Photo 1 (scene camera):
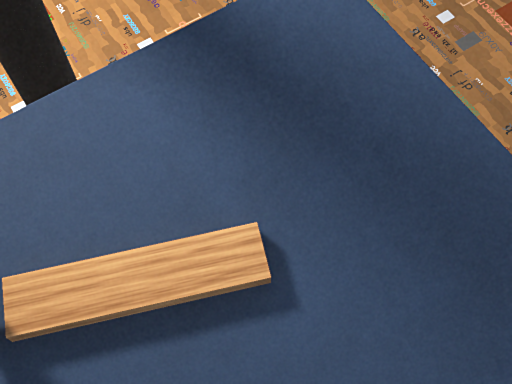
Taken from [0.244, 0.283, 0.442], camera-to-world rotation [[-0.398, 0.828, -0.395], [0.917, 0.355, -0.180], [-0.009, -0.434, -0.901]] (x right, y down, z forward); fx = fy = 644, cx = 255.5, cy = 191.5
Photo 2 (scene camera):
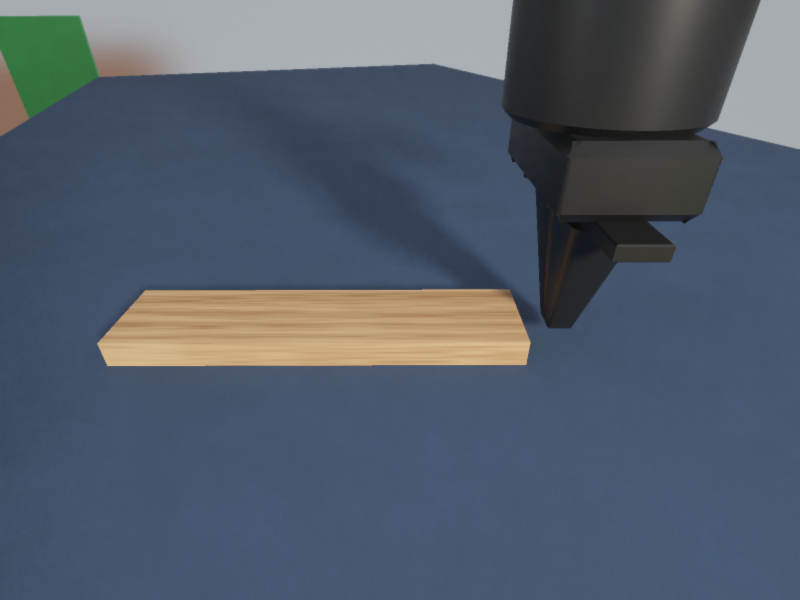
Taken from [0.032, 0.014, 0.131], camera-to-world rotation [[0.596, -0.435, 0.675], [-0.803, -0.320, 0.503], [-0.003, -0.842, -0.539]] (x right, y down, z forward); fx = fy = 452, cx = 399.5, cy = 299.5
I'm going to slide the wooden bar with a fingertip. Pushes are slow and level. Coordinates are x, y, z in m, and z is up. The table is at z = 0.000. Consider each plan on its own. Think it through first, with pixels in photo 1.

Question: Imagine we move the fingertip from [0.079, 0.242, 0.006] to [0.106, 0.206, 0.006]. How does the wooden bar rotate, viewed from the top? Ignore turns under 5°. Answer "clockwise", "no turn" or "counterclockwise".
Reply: Center of mass: [137, 280]
Path: [299, 245] to [238, 259]
Looking along the push, its line passes 0.001 m left of the center of mass.
That leaves almost no lever to turn it.
Answer: no turn

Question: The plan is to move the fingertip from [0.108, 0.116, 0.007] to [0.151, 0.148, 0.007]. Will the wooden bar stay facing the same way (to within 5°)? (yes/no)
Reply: Center of mass: [137, 280]
Path: [127, 215] to [138, 282]
The line of the push goes through the center of mass.
That leaves almost no lever to turn it.
Answer: yes
